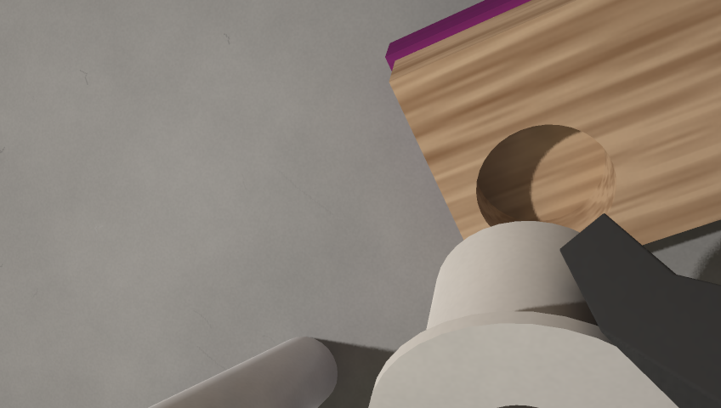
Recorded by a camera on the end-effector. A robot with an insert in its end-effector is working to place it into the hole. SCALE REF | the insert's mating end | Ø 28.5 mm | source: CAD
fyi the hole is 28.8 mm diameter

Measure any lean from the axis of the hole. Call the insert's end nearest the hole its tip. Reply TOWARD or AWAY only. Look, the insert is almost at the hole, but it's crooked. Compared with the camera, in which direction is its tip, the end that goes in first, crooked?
TOWARD

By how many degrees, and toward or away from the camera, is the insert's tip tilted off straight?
5 degrees, toward the camera.

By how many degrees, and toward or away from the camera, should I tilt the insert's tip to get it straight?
5 degrees, away from the camera.

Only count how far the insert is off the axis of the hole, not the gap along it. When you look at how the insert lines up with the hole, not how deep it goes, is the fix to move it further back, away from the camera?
Yes

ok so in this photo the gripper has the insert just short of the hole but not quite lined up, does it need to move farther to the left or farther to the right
farther to the right

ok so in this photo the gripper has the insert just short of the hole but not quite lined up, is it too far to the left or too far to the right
too far to the left

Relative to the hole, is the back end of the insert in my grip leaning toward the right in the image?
No

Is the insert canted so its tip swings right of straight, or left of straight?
Right
